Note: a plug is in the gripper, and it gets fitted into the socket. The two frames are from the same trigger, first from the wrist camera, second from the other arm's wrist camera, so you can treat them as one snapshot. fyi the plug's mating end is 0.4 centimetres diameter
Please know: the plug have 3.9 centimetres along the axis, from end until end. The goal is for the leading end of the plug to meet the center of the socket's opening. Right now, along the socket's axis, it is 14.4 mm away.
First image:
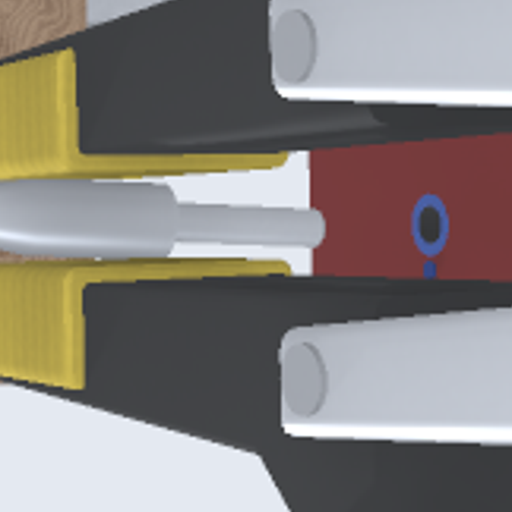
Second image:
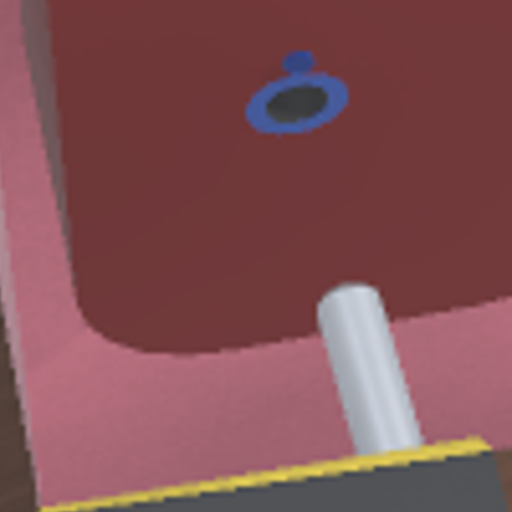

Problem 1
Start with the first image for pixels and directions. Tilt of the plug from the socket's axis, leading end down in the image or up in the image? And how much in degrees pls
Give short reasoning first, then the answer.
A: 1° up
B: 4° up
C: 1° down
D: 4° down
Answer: Leading end at (318, 228)
30 mm back along its center line: (49, 217)
If it were straight, that would be at (54, 237)
The difference has a component of 20.6 px up in the image
At about 10.36 px/mm, that's 20.6 / 10.36 = 2.0 mm
Its back end leans asin(2.0 / 30) = 4° that way, so its leading end points down in the image
Answer: D

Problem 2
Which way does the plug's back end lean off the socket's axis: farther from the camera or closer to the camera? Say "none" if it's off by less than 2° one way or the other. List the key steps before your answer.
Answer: If it were straight, the plug would be seen about 57° from end-on
It's seen about 60° from end-on
Its back end leans 60 - 57 = 3° farther from the camera, so its leading end points closer to the camera
Answer: farther

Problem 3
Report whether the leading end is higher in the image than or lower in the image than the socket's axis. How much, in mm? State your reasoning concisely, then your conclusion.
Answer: Leading end at (318, 228), socket at (430, 224)
Gap along the axis ≈ 14.4 mm
Pushed straight in, it lands at (430, 224)
Its miss has a component of 0.0 px up in the image
Scale that way ≈ 9.28 px/mm
Offset = 0.0 / 9.28 = 0.0 mm
Answer: 0.0 mm
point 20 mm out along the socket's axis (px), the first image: (272, 230)
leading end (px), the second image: (345, 294)
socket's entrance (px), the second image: (296, 103)
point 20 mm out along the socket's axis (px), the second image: (365, 371)
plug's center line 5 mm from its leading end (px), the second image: (365, 365)
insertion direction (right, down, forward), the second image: [-0.22, -0.82, 0.53]
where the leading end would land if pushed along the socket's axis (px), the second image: (296, 104)

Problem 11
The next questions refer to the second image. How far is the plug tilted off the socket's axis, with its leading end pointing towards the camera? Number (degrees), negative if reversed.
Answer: 4

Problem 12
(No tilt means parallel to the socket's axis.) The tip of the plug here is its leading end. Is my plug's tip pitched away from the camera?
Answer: No.
